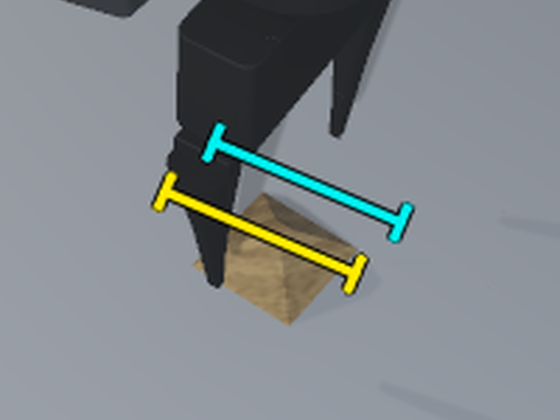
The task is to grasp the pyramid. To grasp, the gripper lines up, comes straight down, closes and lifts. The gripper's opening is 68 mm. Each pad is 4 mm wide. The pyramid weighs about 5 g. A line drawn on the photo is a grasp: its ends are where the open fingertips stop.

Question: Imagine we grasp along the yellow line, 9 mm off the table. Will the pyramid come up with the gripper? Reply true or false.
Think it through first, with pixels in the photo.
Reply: Open fingertips: (164, 191) and (355, 273)
Way in: clear.
The fingers overlap it by 5 mm from their tips.
They meet a corner or a slope.
That's too steep for friction to hold.
Answer: false
